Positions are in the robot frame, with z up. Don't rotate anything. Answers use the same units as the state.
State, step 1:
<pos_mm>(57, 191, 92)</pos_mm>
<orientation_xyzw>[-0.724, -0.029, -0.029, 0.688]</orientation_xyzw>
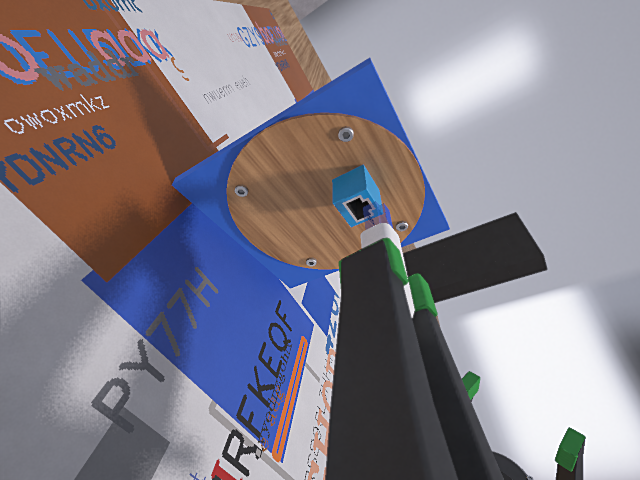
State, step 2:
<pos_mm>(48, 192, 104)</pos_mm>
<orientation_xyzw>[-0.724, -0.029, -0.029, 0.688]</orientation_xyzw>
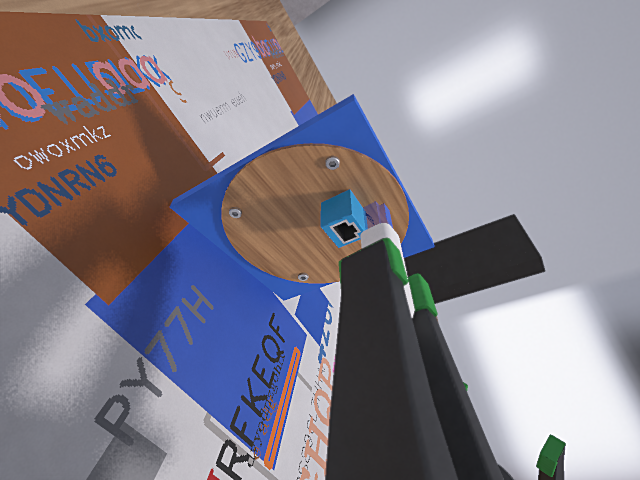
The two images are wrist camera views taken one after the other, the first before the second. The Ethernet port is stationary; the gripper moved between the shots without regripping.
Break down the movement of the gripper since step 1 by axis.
(-9, 1, 12)

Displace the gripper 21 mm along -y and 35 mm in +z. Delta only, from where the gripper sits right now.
(0, -21, 35)
